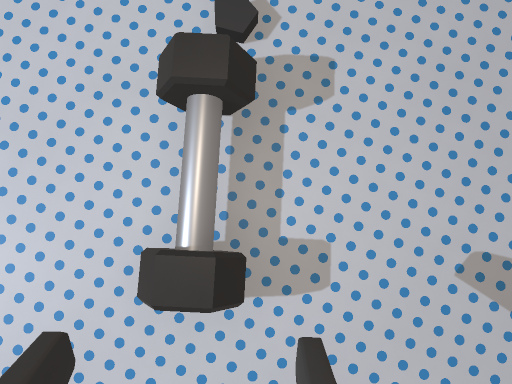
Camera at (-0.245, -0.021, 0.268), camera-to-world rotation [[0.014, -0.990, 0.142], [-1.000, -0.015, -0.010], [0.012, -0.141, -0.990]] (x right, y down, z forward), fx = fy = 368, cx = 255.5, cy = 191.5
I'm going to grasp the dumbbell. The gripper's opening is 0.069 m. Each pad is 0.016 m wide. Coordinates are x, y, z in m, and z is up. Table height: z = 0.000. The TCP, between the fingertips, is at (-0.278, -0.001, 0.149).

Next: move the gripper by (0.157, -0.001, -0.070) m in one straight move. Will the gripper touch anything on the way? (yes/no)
no
